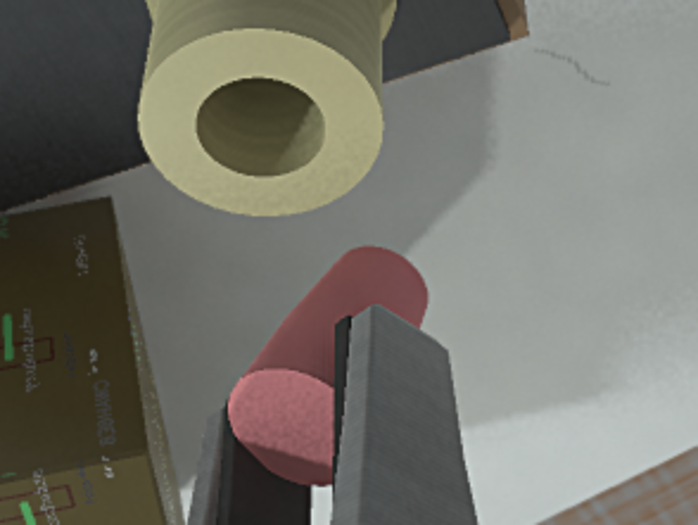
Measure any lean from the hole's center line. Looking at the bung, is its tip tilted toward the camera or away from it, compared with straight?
away
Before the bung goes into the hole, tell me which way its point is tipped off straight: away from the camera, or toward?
Away
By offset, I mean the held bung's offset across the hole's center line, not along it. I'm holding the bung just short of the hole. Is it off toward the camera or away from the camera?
It's off away from the camera.
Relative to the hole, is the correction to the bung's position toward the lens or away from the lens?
Toward the lens
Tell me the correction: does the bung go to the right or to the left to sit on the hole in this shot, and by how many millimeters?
To the left, 13.0 millimeters
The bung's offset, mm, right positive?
13.0 mm
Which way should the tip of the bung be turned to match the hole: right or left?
Left
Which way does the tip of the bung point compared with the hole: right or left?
Right
